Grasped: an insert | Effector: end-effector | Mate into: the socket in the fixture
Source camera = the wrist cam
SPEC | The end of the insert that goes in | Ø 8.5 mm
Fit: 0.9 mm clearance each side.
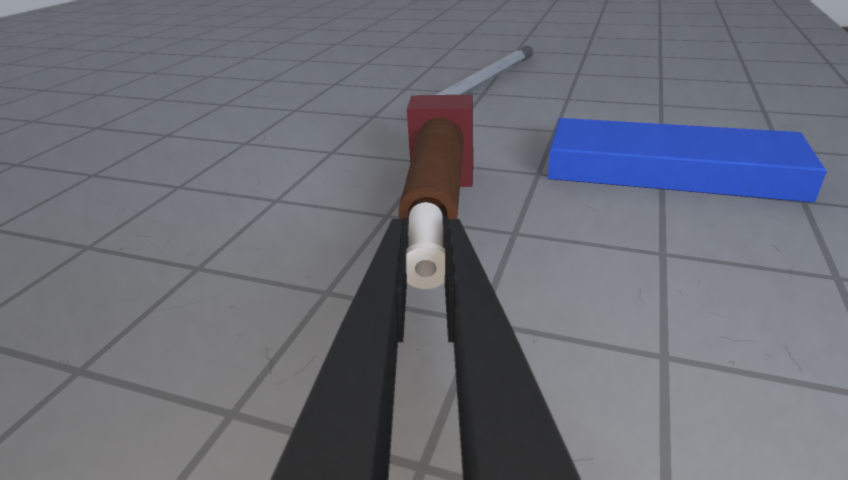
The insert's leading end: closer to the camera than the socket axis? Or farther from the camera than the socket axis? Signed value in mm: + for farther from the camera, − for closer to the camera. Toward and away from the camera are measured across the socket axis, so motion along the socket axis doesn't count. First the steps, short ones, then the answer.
Tip at [425, 217], socket at [427, 214]
Gap along the axis ≈ 3.3 mm
Pushed straight in, it lands at [426, 210]
Its miss has a component of 3.5 px closer to the camera
Scale that way ≈ 3.29 px/mm
Offset = 3.5 / 3.29 = 1.1 mm
So: -1.1

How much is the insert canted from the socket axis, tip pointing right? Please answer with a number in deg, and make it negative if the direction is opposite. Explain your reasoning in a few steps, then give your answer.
Tip at [425, 217]
20 mm back along its center line: [425, 262]
If it were straight, that would be at [418, 261]
The difference has a component of 7.6 px right
At about 4.42 px/mm, that's 7.6 / 4.42 = 1.7 mm
Its tail end leans asin(1.7 / 20) = 5° that way, so its tip points left
So: -5

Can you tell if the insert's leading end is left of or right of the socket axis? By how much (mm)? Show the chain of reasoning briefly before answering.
Tip at [425, 217], socket at [427, 214]
Gap along the axis ≈ 3.3 mm
Pushed straight in, it lands at [426, 210]
Its miss has a component of 1.6 px left
Scale that way ≈ 3.81 px/mm
Offset = 1.6 / 3.81 = 0.4 mm
So: 0.4 mm left

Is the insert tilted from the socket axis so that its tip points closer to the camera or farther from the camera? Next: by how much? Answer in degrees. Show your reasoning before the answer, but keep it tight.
If it were straight, the insert would be seen about 31° from end-on
It's seen about 31° from end-on
Its tail end leans 31 - 31 = 0°
So: 0°

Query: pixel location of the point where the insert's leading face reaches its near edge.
[428, 202]

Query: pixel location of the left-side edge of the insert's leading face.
[409, 215]

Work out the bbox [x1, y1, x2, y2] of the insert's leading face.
[409, 202, 442, 231]

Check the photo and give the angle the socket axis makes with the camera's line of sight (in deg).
31
